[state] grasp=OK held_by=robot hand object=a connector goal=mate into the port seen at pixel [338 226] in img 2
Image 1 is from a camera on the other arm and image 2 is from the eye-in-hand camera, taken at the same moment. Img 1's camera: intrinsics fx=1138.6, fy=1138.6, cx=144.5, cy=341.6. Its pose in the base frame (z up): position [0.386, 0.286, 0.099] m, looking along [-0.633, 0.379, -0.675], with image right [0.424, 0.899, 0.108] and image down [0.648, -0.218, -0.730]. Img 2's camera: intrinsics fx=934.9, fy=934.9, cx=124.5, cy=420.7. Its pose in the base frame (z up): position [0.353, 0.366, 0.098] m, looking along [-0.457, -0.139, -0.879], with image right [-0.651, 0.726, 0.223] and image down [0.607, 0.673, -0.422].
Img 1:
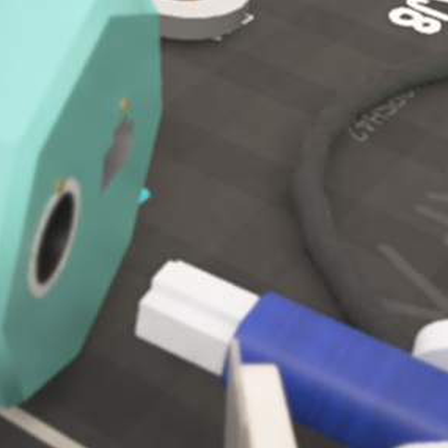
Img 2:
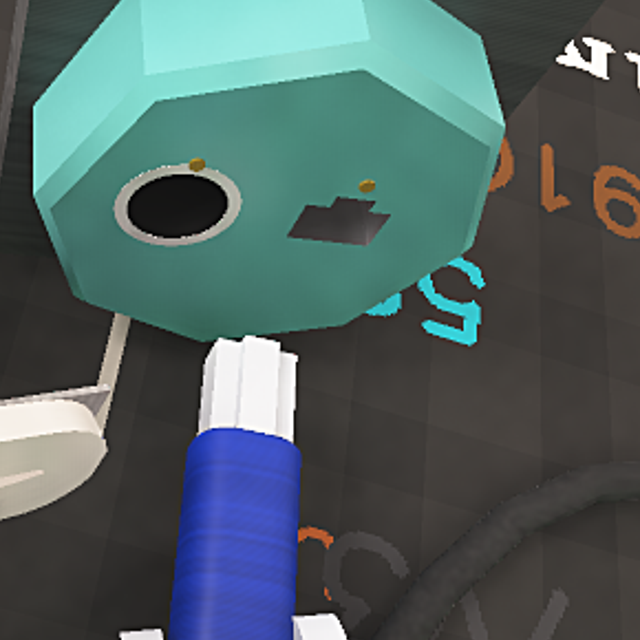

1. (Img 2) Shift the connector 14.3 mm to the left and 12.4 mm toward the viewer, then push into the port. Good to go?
Not yet. That move goes the wrong way. Swing the connector's tail end 9 degrees to the right and 4 degrees away from the viewer, pivoting on its tip. Move the connector 14.3 mm to the right and 12.4 mm toward the viewer. Then guide it straight in.
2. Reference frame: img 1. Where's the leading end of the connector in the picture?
[156, 297]
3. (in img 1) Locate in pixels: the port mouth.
[117, 155]
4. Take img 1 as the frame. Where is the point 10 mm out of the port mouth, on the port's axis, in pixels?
[180, 175]
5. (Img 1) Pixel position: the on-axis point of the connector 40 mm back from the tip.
[401, 410]
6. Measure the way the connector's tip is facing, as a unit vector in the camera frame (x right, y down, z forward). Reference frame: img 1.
[-0.86, -0.41, 0.30]
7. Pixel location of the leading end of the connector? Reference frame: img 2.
[250, 356]
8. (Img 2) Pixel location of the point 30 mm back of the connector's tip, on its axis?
[235, 553]
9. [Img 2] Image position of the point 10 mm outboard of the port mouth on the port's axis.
[348, 288]
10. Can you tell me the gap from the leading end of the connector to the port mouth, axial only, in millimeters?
11.1 mm
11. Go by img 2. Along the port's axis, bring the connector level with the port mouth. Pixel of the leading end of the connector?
[243, 291]
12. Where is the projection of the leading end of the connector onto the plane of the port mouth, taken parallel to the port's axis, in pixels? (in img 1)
[89, 275]
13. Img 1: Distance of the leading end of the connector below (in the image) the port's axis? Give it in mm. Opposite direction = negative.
18.3
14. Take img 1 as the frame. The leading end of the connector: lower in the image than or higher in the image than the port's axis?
Lower
